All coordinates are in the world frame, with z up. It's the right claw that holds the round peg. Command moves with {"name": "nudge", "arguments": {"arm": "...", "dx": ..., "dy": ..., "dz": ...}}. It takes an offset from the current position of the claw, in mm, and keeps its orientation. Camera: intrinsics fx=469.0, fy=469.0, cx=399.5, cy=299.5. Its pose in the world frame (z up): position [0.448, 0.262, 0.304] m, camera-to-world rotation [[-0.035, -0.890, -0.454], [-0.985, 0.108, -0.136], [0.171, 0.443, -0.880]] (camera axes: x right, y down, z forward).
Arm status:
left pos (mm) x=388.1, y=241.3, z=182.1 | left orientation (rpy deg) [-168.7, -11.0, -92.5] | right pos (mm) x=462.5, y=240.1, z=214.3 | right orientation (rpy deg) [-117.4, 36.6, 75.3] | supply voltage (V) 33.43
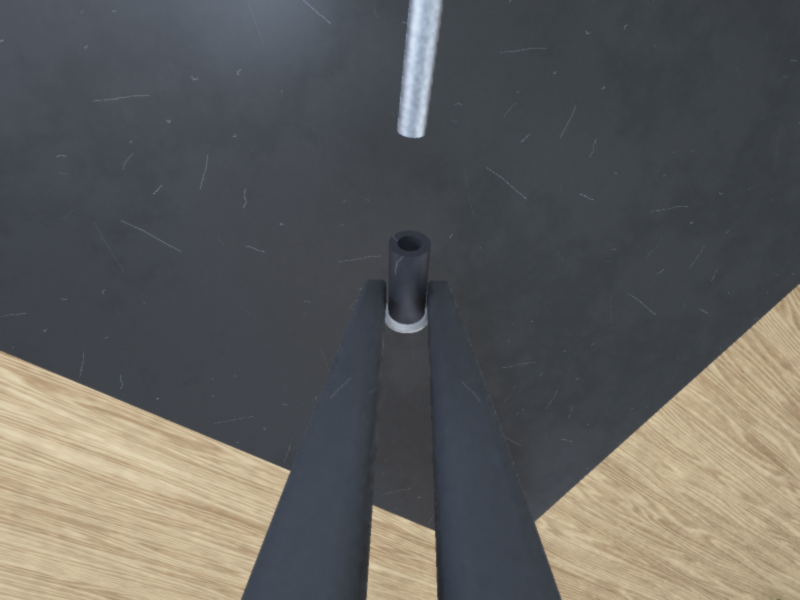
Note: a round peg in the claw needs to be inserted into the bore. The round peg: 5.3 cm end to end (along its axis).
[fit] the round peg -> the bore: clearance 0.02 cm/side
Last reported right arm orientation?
[-117.4, 36.6, 75.3]
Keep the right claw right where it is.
{"name": "nudge", "arguments": {"arm": "right", "dx": 0.0, "dy": 0.0, "dz": 0.0}}
